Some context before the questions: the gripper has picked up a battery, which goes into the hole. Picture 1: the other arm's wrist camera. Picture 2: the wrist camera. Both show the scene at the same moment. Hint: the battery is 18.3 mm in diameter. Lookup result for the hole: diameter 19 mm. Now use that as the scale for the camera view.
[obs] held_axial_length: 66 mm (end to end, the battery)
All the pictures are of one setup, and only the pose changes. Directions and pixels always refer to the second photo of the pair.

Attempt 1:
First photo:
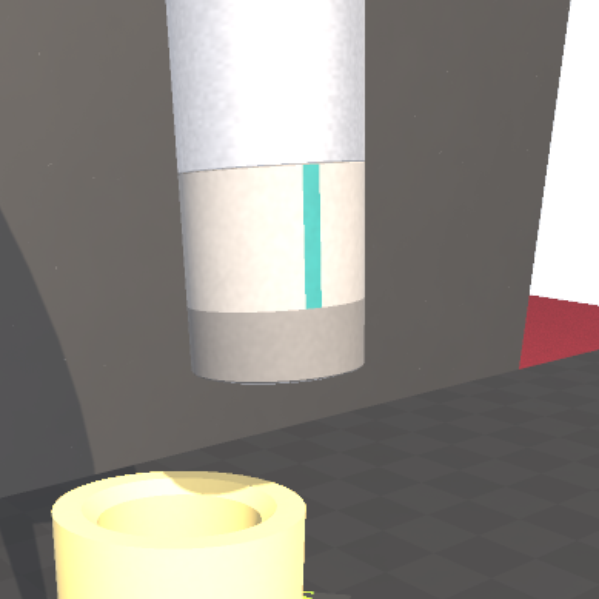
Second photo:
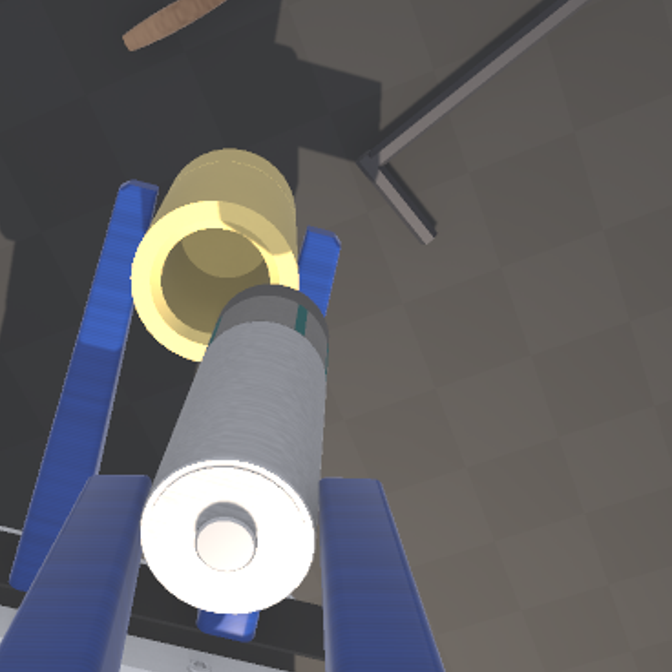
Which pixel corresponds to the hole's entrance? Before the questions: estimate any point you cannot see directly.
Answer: [214, 284]
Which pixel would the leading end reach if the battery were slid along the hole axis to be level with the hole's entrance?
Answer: [272, 309]
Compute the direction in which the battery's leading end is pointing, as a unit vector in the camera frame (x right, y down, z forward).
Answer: [0.08, -0.37, 0.93]

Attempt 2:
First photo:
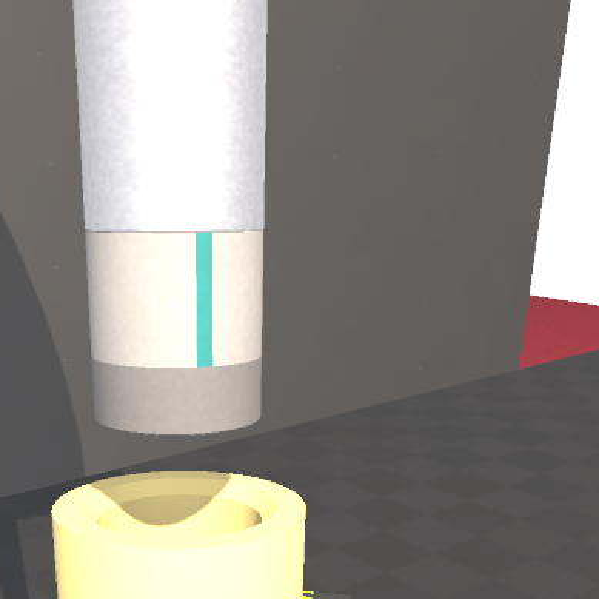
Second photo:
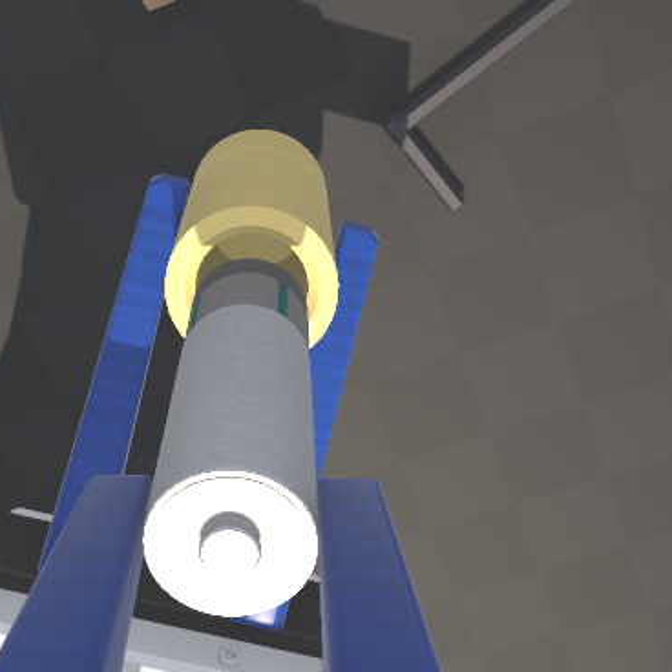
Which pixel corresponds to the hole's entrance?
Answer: [251, 290]
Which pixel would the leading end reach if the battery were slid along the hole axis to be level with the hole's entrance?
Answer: [251, 290]
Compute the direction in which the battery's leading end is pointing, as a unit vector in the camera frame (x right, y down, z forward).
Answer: [0.02, -0.44, 0.90]

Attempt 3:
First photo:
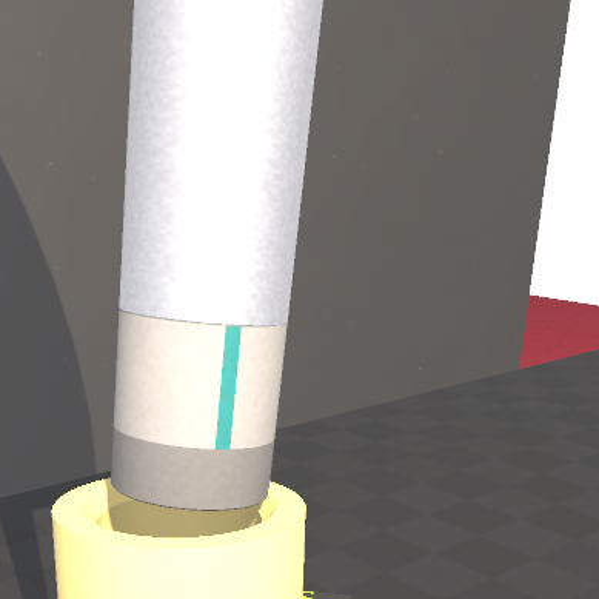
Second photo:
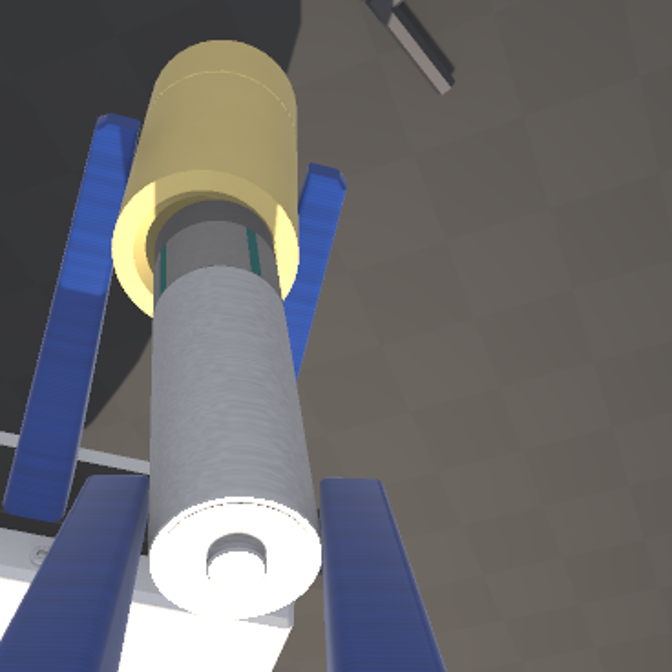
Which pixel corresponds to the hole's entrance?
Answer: [205, 256]
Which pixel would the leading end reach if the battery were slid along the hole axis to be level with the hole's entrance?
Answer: [214, 248]
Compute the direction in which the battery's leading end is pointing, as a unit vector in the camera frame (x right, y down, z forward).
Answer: [-0.07, -0.60, 0.80]
